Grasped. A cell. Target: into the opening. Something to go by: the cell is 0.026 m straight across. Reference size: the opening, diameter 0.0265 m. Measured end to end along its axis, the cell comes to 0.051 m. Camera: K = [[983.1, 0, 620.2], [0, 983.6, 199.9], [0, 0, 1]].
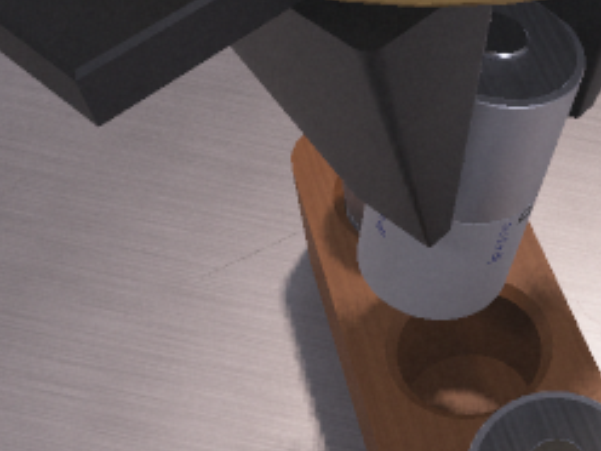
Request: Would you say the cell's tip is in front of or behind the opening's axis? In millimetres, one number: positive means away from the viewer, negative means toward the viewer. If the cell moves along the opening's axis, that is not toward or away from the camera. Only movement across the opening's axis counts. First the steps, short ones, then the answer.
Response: Leading end at (433, 258), opening at (470, 343)
Gap along the axis ≈ 16.7 mm
Pushed straight in, it lands at (435, 311)
Its miss has a component of 32.8 px away from the viewer
Scale that way ≈ 4.61 px/mm
Offset = 32.8 / 4.61 = 7.1 mm
So: 7.1
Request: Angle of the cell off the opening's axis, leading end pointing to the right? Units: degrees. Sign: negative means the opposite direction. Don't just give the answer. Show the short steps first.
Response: Leading end at (433, 258)
50 mm back along its center line: (495, 39)
If it were straight, that would be at (426, 37)
The difference has a component of 69.2 px to the right
At about 7.43 px/mm, that's 69.2 / 7.43 = 9.3 mm
Its top leans asin(9.3 / 50) = 11° that way, so its leading end points to the left
So: -11
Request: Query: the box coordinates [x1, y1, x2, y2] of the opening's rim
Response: [396, 284, 542, 408]
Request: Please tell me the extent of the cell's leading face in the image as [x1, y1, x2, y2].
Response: [357, 201, 507, 320]
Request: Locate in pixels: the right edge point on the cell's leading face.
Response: (507, 265)
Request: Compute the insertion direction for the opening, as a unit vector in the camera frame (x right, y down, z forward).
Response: [-0.12, 0.64, 0.76]
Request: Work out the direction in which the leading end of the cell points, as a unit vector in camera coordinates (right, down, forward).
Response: [-0.30, 0.64, 0.70]
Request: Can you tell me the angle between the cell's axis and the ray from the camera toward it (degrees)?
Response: 38°
